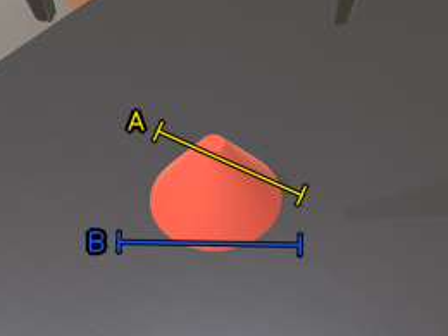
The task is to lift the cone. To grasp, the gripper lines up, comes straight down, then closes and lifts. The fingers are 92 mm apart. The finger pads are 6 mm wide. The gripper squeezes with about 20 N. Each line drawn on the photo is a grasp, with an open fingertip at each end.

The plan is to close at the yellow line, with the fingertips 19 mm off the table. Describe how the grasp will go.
It slips out of the fingers as they lift.
